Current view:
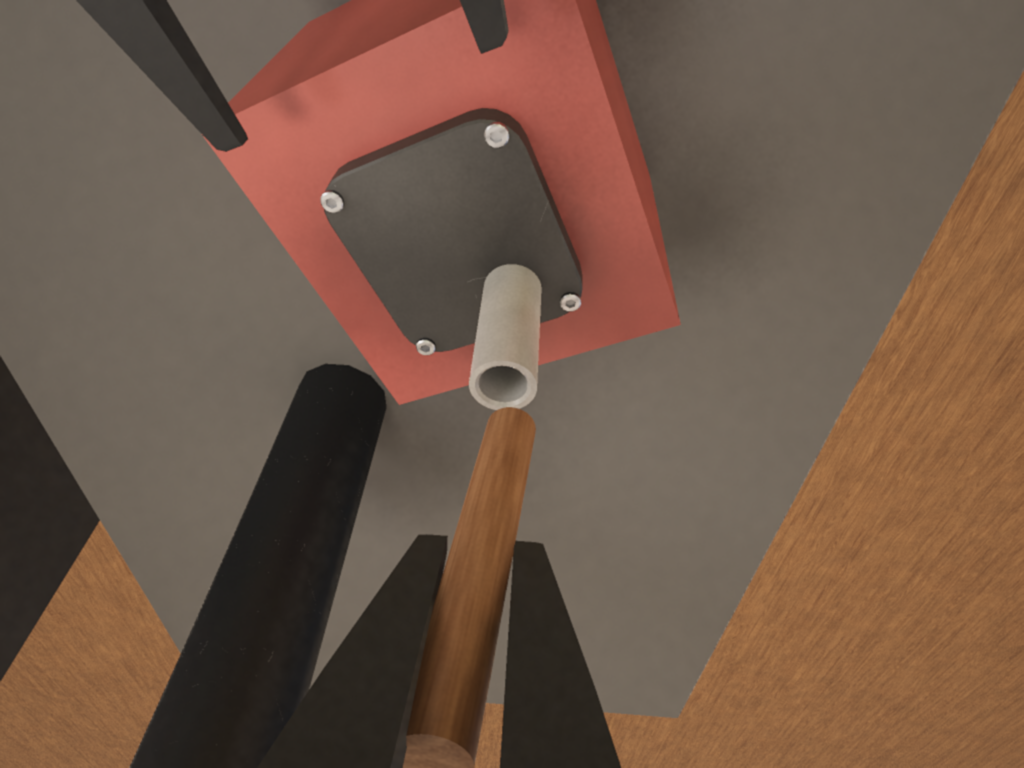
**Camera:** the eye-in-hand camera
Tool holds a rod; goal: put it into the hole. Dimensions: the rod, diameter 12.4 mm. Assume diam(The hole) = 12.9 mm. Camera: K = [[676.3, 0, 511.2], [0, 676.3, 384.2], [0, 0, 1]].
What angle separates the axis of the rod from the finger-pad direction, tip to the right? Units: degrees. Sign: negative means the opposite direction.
4.9
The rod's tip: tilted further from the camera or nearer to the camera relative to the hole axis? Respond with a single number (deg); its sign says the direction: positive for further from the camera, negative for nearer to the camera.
10.9
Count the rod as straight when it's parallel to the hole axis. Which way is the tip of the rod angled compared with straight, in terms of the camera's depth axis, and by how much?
Away from the camera, 10.9°
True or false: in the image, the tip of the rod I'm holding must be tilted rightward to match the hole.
False
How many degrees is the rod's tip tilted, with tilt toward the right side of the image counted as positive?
5.2°
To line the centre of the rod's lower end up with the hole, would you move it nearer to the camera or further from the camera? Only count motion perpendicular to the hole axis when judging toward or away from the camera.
Nearer
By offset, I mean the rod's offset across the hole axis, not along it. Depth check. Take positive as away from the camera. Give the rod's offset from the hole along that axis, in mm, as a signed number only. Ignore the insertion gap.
+5.1
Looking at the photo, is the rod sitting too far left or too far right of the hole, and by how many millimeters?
Too far right, 3.1 mm
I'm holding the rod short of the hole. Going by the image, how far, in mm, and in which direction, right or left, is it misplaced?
3.1 mm, right
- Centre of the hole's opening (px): (502, 386)
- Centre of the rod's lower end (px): (511, 427)
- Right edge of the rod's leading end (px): (535, 431)
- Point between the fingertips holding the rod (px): (480, 545)
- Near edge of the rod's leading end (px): (513, 407)
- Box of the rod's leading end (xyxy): [487, 407, 535, 447]
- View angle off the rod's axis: 35.5°
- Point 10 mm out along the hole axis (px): (500, 413)
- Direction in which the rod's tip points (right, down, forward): [0.13, -0.51, 0.85]
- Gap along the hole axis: 9.4 mm
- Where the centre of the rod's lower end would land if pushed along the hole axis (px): (513, 401)
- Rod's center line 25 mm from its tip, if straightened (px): (505, 507)
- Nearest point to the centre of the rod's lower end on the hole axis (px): (500, 412)
